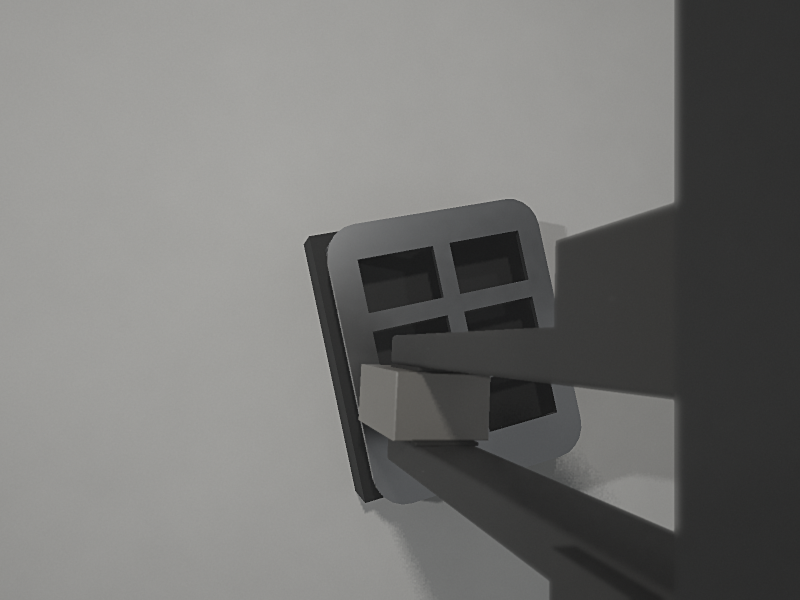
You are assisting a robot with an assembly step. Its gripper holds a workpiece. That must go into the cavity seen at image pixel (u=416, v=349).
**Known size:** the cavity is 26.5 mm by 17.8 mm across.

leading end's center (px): [399, 392]
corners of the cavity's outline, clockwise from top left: [372, 331], [447, 315], [458, 366], [384, 385]
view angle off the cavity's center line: 17.5 degrees
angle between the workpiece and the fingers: 1.8 degrees
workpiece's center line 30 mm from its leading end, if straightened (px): [430, 401]
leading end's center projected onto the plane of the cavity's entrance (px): [393, 390]
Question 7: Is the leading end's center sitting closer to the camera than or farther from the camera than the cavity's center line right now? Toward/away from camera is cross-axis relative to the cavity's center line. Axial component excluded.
closer
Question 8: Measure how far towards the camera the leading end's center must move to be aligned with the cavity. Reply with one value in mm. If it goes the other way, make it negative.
-6
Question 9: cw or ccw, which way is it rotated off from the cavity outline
cw
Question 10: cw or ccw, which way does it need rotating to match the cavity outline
ccw
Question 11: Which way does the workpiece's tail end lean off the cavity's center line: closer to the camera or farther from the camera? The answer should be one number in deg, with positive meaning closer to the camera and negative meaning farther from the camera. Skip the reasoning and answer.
-1.7
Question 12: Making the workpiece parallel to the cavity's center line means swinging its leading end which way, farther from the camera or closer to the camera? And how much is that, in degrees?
farther, 1.7 degrees
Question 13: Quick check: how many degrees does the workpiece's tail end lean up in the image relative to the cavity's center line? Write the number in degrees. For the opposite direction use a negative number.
-0.6
